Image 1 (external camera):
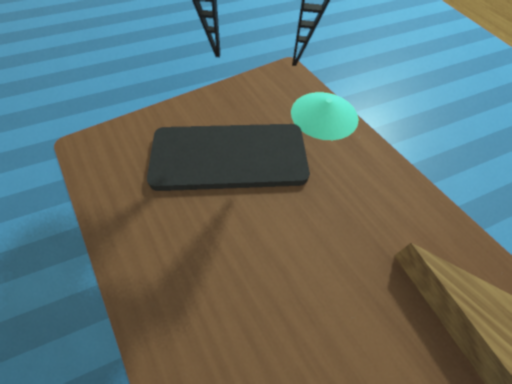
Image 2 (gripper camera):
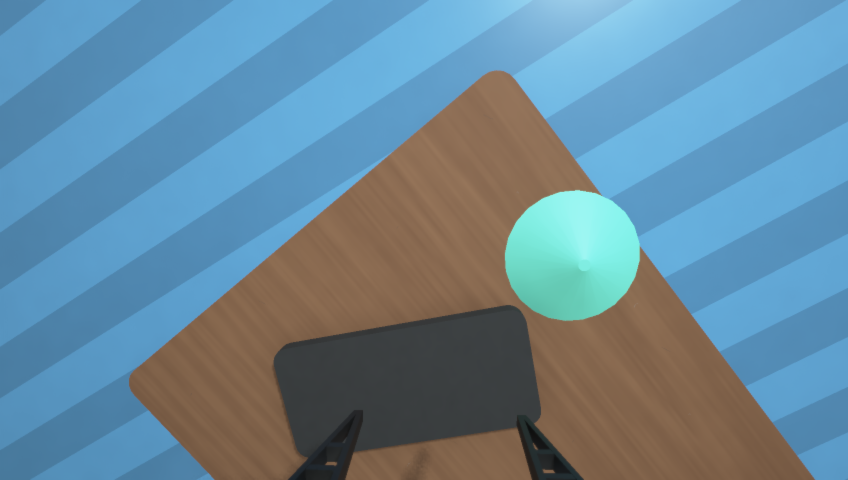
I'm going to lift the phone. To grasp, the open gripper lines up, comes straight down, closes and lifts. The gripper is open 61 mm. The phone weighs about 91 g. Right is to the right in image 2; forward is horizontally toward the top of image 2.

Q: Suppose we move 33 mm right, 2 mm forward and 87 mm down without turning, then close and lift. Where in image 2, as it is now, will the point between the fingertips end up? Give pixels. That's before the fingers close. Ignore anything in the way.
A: (495, 329)

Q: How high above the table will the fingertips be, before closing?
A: 6 mm

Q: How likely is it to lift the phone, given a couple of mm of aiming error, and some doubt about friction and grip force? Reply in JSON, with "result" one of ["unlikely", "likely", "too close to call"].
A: {"result": "unlikely"}

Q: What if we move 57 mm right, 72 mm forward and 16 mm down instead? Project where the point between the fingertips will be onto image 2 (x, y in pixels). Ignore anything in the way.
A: (583, 233)

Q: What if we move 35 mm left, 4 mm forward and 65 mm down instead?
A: (378, 339)

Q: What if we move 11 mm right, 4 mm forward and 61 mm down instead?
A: (460, 343)

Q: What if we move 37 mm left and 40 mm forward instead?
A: (344, 321)

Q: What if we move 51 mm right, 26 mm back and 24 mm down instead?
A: (550, 440)

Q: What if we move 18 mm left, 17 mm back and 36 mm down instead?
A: (402, 404)

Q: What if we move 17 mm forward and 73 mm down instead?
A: (440, 314)

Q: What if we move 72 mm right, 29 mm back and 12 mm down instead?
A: (607, 466)
